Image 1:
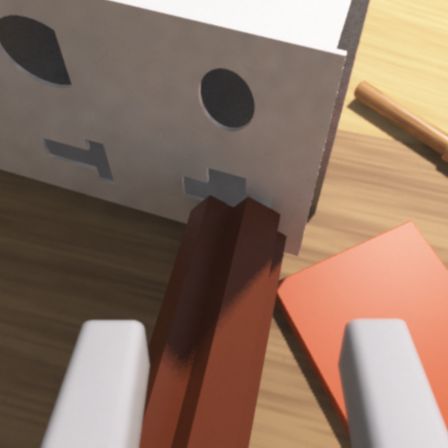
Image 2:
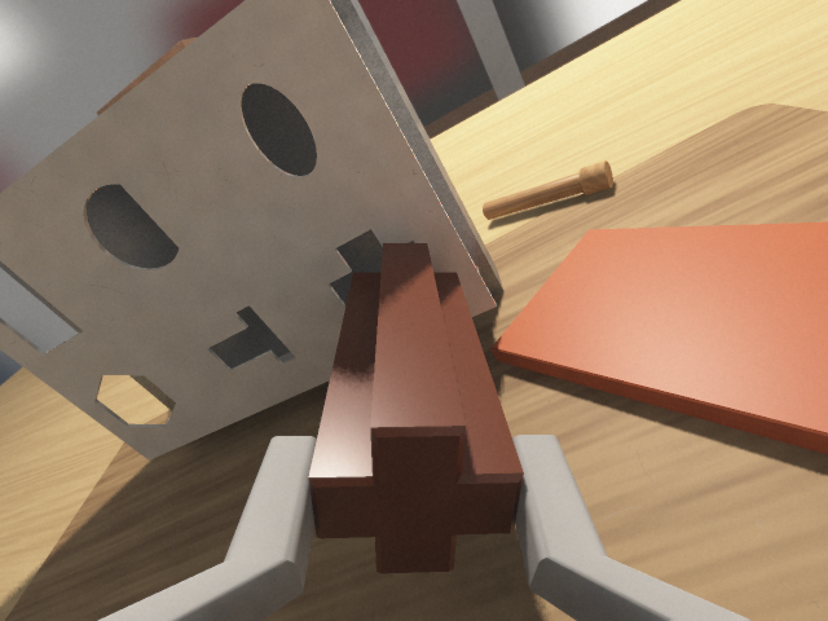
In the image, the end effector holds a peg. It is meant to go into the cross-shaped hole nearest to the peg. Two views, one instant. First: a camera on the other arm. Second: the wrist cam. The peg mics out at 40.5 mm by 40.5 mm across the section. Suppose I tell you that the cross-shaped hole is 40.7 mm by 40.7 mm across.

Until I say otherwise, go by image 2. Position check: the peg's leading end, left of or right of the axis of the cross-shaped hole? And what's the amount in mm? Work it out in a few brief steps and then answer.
Tip at [405, 290], cross-shaped hole at [380, 279]
Gap along the axis ≈ 5.3 mm
Pushed straight in, it lands at [405, 284]
Its miss has a component of 25.6 px right
Scale that way ≈ 2.43 px/mm
Offset = 25.6 / 2.43 = 10.5 mm
Final answer: 10.5 mm right
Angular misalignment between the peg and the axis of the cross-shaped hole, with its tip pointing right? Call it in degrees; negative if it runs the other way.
-2
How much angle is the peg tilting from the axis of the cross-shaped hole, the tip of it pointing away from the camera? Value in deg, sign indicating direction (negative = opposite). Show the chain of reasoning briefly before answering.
If it were straight, the peg would be seen about 30° from end-on
It's seen about 24° from end-on
Its back end leans 30 - 24 = 6° towards the camera, so its tip points away from the camera
Final answer: 6
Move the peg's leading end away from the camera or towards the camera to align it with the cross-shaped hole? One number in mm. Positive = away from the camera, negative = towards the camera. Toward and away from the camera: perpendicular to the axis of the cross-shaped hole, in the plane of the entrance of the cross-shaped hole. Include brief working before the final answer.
Image 2: tip at [405, 290], cross-shaped hole at [380, 279]
Image 1: tip at [239, 221], cross-shaped hole at [226, 198]
Let g be the gap along the axis, d the offset away from image 2's camera, and s the offset to the right in image 2
s ≈ 10.5 mm
In image 2 it looks 2.9 mm out along the axis: 0.49 g + 0.87 d - 0.05 s = 2.9
In image 1 it looks 7.3 mm out along the axis: 0.87 g + 0.44 d + 0.21 s = 7.3
Solving: g = 5.4 mm, d = 0.9 mm
Final answer: -0.9
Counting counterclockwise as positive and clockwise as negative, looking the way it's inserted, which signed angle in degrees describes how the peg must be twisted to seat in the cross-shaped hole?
30°
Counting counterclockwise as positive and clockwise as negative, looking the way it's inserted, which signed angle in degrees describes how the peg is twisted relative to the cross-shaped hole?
-30°
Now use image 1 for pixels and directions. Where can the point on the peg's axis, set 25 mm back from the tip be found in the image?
[227, 270]
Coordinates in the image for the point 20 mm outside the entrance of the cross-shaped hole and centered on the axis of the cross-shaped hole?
[211, 237]
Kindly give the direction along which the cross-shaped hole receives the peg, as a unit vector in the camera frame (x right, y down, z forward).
[0.30, -0.78, 0.55]
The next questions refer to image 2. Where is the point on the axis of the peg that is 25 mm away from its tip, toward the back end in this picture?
[406, 320]
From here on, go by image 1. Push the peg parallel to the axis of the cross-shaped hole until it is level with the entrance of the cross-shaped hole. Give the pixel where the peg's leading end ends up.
[243, 211]
